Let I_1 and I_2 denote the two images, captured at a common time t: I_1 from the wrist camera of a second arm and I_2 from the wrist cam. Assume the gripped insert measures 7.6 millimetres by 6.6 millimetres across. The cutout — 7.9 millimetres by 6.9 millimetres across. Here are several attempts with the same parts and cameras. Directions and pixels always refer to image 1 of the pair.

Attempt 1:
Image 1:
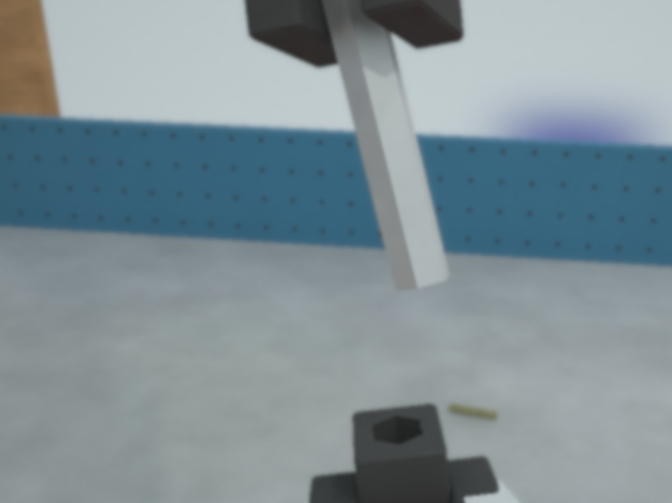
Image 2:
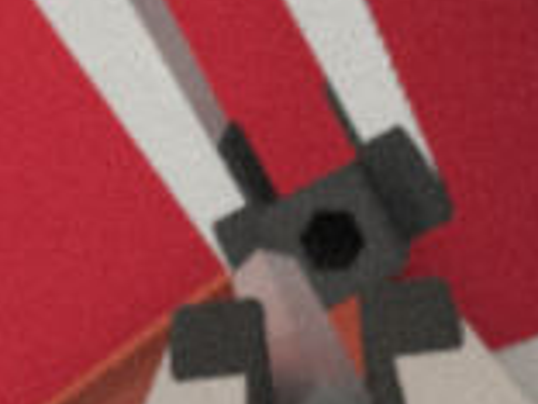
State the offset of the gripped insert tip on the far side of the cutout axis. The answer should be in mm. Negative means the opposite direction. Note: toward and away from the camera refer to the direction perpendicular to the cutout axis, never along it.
0
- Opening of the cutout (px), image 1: (397, 429)
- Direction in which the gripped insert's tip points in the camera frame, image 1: [0.24, 0.95, 0.20]

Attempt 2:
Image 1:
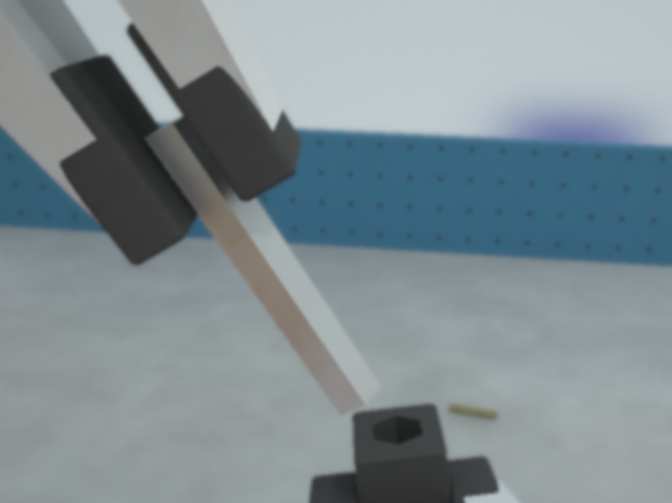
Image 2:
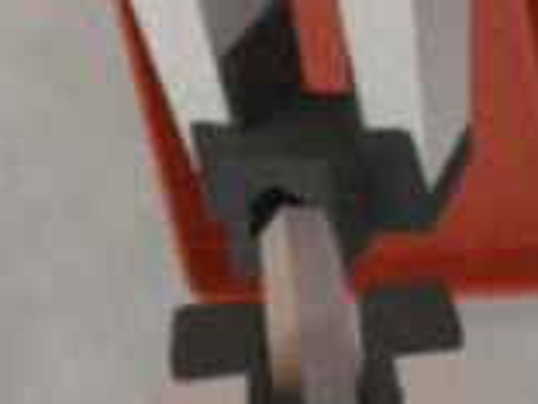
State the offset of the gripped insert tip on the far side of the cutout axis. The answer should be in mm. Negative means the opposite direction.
-1
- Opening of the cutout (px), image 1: (397, 429)
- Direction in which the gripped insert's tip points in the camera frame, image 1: [0.48, 0.78, 0.41]

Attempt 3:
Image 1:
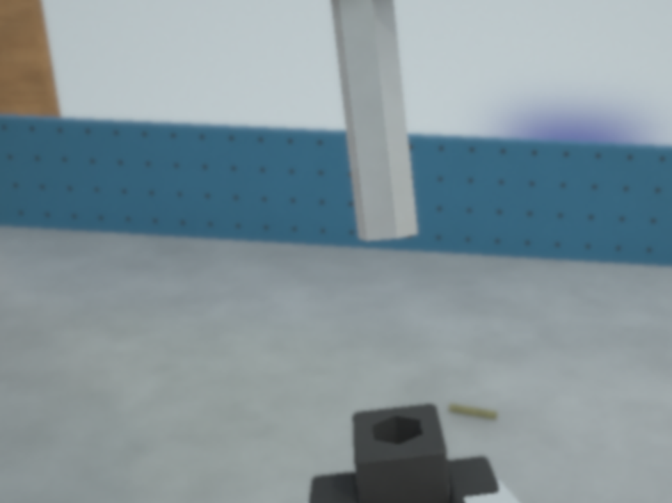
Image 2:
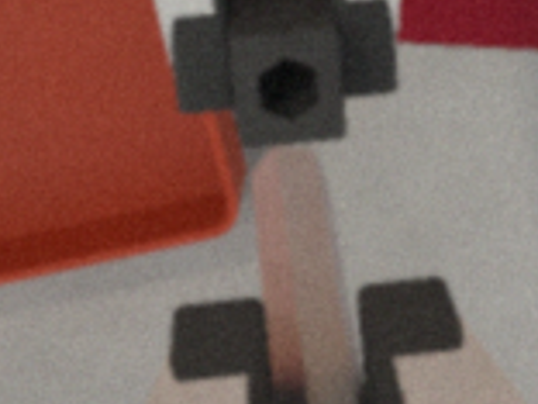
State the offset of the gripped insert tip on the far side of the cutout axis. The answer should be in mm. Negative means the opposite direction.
0
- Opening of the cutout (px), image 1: (397, 429)
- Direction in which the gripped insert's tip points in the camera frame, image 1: [0.10, 0.97, 0.22]

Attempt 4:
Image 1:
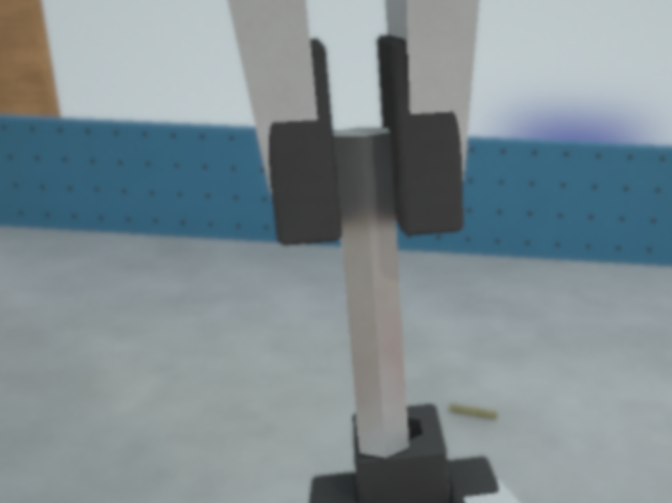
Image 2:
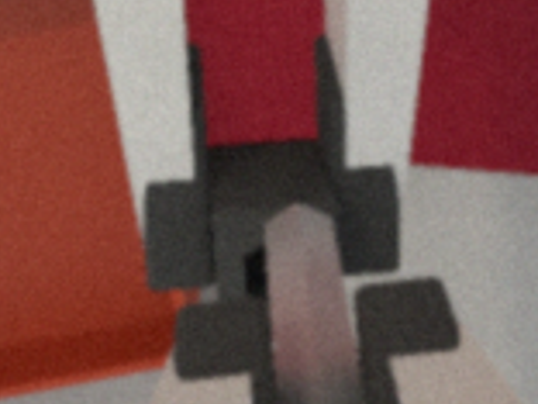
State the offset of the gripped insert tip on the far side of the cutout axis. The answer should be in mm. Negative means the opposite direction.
-4
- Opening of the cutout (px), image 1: (397, 429)
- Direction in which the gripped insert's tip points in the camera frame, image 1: [0.04, 0.92, 0.39]

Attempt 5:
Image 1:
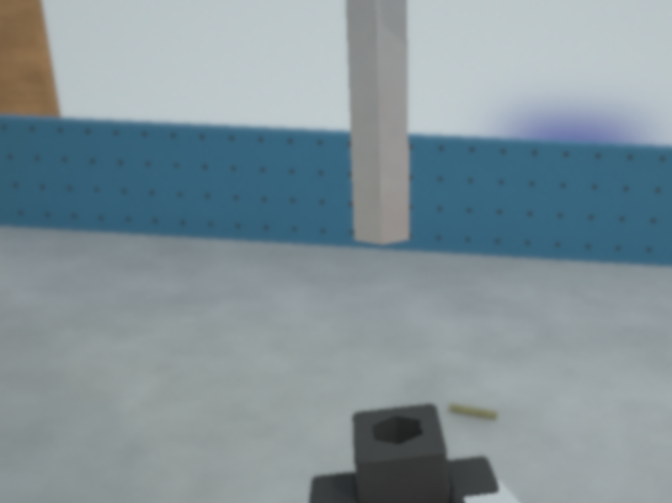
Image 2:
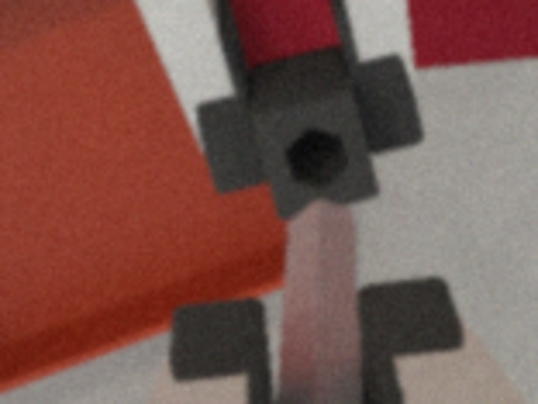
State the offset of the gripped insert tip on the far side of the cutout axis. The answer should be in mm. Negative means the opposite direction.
-2
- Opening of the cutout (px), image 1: (397, 429)
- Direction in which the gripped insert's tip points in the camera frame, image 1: [0.00, 0.91, 0.41]
